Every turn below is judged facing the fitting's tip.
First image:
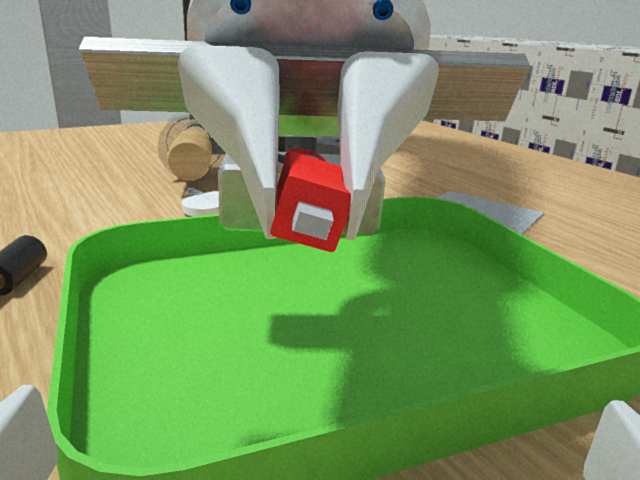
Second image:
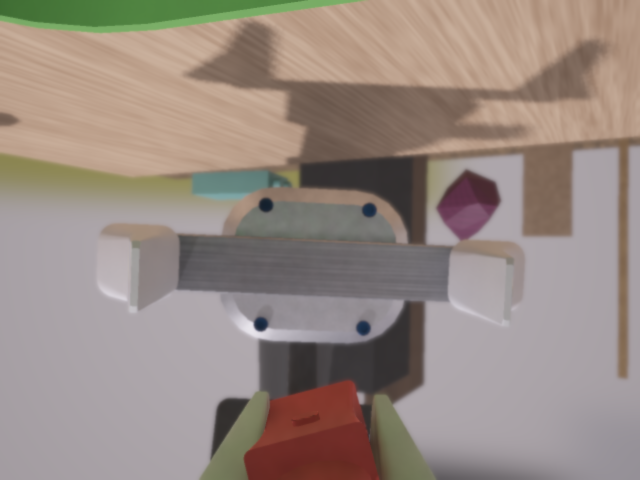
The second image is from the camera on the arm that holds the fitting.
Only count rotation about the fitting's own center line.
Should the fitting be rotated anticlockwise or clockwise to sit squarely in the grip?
anticlockwise
